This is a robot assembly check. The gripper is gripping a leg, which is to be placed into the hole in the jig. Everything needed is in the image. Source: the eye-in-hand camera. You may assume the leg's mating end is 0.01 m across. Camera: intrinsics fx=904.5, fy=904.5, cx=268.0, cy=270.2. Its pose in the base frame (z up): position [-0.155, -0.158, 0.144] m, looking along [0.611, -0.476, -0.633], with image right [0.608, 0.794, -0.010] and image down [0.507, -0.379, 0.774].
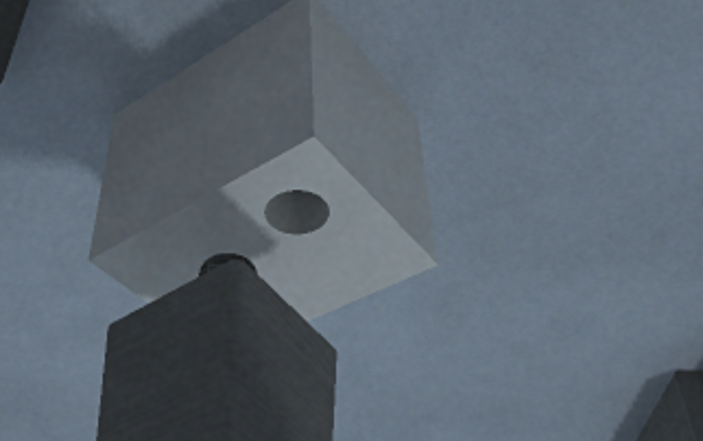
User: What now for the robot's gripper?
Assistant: Tilt the leg's rear end 6 degrees away from the viewer, pivoting on its tip. Move the leg 11.3 mm to the right and 5.7 mm toward the viewer. Then slide it straight in.
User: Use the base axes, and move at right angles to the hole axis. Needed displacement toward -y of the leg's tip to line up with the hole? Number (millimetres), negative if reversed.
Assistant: -12.4
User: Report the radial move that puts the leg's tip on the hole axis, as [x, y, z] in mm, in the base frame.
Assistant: [2.6, 12.4, 0.0]
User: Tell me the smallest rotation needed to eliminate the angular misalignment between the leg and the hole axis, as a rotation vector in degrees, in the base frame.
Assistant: [3, 5, 0]
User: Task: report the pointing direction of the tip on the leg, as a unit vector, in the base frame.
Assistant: [0.09, -0.06, -0.99]
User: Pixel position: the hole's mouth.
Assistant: (297, 212)
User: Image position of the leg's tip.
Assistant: (228, 272)
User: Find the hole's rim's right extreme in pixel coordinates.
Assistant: (329, 213)
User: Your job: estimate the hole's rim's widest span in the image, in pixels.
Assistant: 65
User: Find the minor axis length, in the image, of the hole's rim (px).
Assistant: 44
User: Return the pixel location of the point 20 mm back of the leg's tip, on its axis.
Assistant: (221, 365)
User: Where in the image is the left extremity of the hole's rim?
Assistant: (264, 212)
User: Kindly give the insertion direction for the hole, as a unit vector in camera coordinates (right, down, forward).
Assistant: [0.01, -0.77, 0.63]
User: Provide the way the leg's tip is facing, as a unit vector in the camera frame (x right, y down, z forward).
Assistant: [0.02, -0.70, 0.71]
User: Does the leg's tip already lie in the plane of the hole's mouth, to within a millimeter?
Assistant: No
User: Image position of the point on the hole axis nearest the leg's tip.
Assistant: (297, 251)
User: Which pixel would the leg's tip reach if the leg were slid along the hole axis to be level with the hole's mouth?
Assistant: (230, 233)
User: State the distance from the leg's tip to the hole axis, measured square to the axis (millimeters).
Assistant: 12.6
